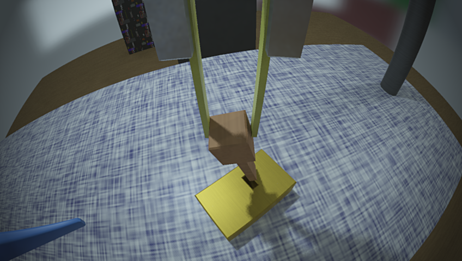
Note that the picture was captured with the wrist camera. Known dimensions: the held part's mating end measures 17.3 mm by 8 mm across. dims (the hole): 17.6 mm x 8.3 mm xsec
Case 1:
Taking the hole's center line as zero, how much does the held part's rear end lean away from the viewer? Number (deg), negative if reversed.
-12
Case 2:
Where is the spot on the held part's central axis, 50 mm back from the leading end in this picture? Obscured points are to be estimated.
(243, 157)
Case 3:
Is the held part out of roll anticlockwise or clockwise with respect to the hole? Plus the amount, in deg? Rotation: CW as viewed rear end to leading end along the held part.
Clockwise, 37 degrees
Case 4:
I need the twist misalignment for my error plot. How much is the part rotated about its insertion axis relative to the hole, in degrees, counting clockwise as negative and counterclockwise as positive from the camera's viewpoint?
-37°
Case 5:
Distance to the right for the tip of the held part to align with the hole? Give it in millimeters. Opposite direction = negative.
-2
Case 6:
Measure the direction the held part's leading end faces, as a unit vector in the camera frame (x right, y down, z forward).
[0.26, 0.47, 0.84]
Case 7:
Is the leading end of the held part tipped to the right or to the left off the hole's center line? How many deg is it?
Right, 11 degrees
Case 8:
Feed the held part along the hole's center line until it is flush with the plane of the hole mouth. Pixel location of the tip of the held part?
(252, 174)
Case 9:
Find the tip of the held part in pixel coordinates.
(252, 173)
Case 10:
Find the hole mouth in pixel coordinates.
(250, 181)
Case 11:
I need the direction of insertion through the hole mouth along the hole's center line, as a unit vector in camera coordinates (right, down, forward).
[0.05, 0.63, 0.77]
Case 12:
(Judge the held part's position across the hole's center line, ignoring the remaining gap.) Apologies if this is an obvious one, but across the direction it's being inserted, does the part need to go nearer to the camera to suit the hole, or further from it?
nearer
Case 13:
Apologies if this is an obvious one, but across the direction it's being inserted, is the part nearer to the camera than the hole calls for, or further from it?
further
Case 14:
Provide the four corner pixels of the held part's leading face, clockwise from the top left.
(248, 166), (255, 165), (256, 180), (249, 181)
